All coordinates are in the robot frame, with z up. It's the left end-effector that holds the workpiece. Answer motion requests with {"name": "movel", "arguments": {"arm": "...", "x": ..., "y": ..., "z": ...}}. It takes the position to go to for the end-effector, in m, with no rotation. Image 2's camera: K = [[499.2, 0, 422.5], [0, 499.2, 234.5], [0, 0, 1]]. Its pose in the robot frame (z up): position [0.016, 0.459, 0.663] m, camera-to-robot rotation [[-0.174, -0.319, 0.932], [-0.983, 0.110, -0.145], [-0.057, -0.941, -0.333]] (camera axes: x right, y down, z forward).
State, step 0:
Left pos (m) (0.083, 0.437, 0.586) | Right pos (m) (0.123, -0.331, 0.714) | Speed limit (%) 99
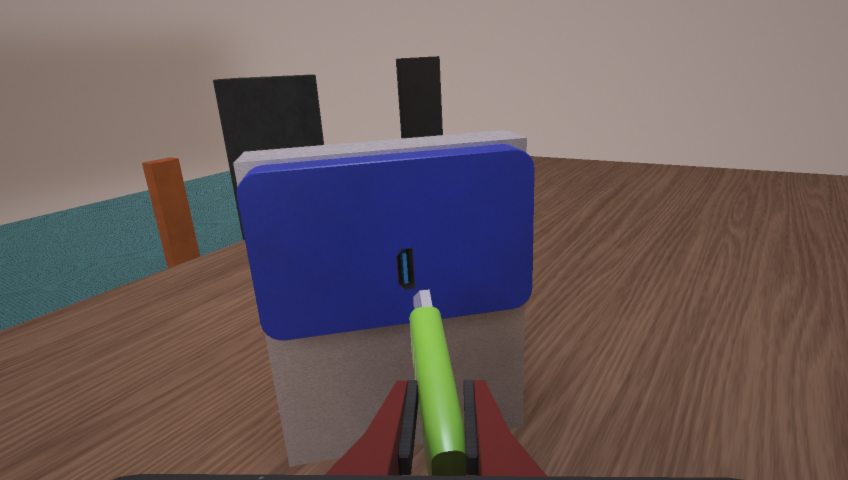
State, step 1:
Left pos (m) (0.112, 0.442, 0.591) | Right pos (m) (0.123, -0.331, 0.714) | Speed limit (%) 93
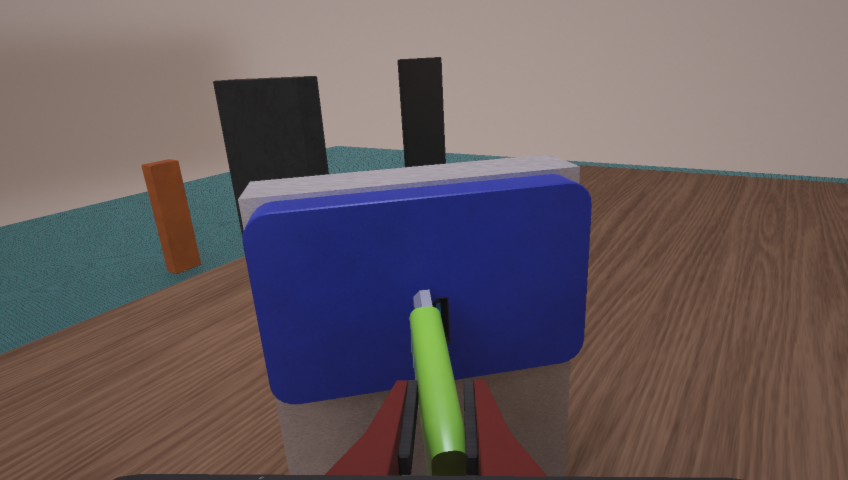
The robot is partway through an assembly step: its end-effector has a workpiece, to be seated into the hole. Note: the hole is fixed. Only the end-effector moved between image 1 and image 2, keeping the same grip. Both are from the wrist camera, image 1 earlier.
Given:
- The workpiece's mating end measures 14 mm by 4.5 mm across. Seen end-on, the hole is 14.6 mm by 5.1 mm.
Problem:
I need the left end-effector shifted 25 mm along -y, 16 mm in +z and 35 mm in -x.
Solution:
{"name": "movel", "arguments": {"arm": "left", "x": 0.077, "y": 0.417, "z": 0.607}}
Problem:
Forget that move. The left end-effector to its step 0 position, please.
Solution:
{"name": "movel", "arguments": {"arm": "left", "x": 0.083, "y": 0.437, "z": 0.586}}
